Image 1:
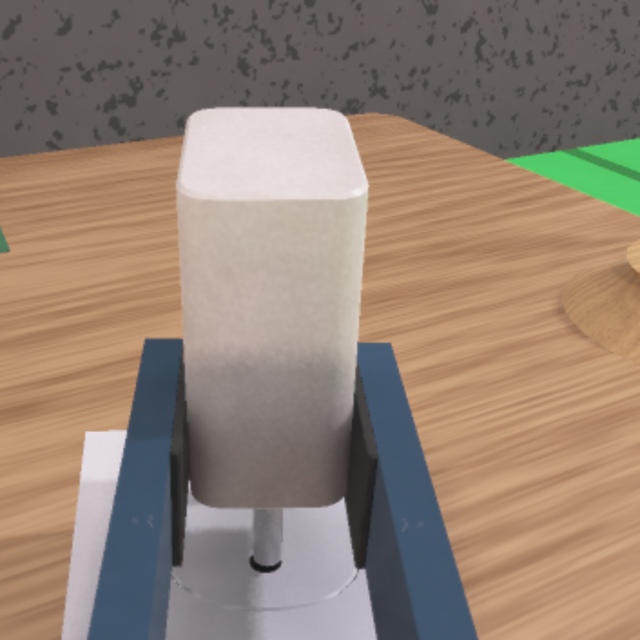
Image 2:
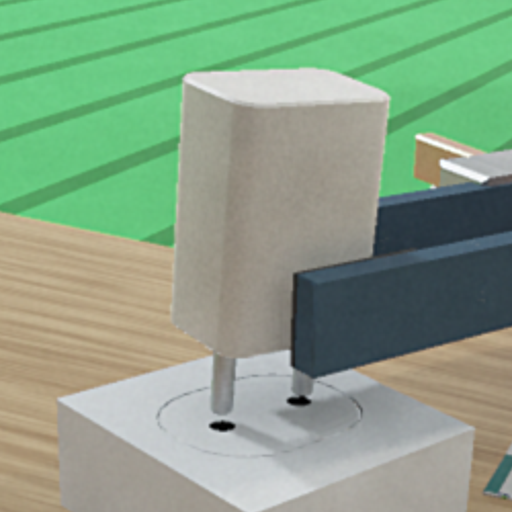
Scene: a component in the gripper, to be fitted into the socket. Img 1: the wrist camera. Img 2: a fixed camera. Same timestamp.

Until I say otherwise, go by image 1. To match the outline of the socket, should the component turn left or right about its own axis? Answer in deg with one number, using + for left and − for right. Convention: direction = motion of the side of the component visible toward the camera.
-5
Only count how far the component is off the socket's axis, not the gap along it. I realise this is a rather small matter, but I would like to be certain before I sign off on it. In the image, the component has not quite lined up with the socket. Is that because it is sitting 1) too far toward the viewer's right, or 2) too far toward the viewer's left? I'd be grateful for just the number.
1
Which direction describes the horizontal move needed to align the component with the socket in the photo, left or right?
Left
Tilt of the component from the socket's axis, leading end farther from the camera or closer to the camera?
Farther
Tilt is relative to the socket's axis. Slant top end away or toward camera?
away
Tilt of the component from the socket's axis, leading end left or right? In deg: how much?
Right, 2 degrees
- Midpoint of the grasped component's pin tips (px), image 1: (266, 515)
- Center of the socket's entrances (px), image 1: (259, 521)
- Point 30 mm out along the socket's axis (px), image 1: (266, 362)
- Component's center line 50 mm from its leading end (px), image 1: (269, 230)
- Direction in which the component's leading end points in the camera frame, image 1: [-0.01, 0.85, 0.53]
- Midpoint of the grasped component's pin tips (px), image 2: (262, 401)
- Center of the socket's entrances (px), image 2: (261, 413)
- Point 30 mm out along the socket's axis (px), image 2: (266, 266)
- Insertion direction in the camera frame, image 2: [-0.10, 0.90, 0.43]
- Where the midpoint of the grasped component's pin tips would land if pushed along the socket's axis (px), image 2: (262, 410)
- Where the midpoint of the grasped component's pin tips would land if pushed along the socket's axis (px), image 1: (265, 524)
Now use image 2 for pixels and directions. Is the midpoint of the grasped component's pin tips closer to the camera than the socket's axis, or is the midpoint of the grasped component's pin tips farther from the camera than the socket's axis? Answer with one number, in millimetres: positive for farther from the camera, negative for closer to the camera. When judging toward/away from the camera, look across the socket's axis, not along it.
1.3
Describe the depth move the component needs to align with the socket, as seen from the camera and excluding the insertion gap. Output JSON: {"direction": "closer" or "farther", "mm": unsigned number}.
{"direction": "closer", "mm": 1.3}
